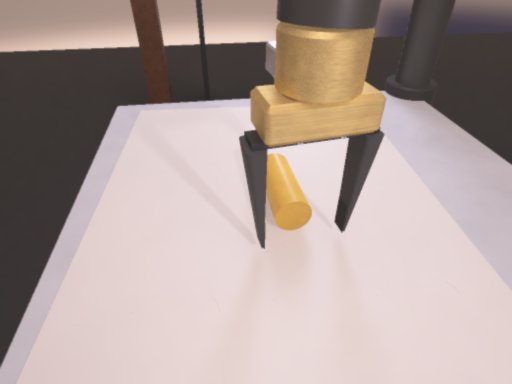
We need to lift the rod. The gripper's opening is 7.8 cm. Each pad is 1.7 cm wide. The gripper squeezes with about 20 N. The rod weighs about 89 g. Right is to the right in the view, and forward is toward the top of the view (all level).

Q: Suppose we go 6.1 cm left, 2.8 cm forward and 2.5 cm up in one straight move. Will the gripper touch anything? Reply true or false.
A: true
